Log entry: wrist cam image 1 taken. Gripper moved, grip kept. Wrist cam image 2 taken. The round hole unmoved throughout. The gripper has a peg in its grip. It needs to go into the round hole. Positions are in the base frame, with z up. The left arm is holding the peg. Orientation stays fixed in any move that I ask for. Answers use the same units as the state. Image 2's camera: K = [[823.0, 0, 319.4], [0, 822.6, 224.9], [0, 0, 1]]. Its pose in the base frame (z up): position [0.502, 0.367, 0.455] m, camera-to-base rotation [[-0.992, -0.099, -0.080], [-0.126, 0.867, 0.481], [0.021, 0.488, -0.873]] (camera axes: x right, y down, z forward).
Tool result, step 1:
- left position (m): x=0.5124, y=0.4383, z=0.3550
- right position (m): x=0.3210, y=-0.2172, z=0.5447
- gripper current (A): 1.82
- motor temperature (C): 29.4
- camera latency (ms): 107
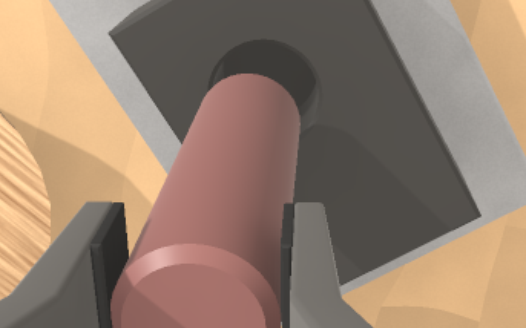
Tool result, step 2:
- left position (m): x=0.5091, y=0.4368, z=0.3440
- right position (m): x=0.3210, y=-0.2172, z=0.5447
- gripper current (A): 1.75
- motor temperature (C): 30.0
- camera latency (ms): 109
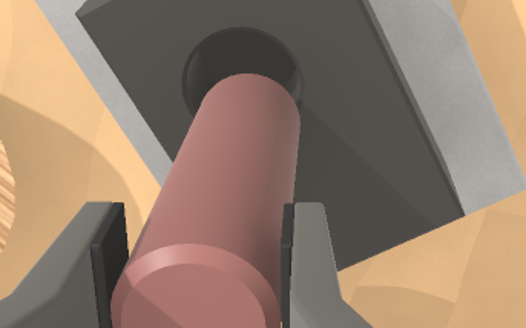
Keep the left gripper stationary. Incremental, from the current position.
x=0.0000, y=0.0000, z=0.0000
